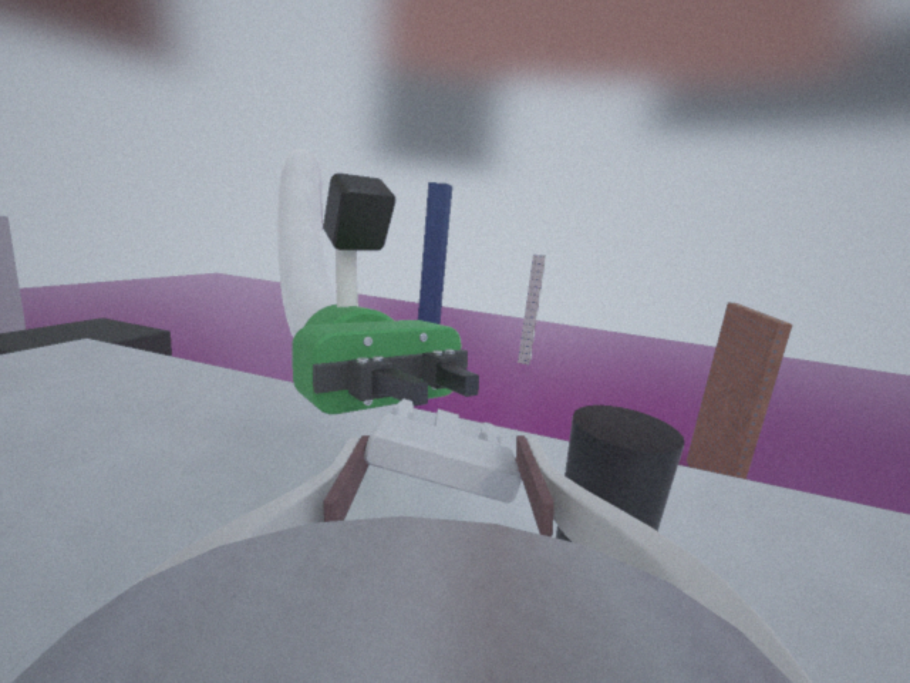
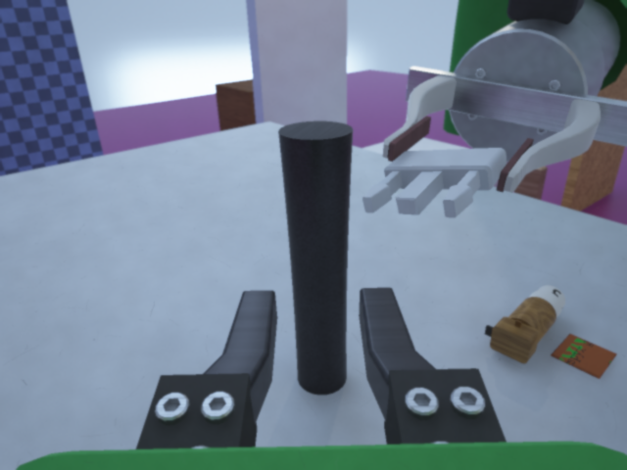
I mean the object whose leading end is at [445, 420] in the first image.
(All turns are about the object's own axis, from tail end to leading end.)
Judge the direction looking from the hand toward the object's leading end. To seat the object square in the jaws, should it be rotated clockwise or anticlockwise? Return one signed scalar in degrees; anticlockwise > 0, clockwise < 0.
16
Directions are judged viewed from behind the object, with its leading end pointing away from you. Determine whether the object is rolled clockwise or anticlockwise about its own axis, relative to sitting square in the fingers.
clockwise
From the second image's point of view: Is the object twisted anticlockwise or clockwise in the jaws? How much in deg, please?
16 deg anticlockwise
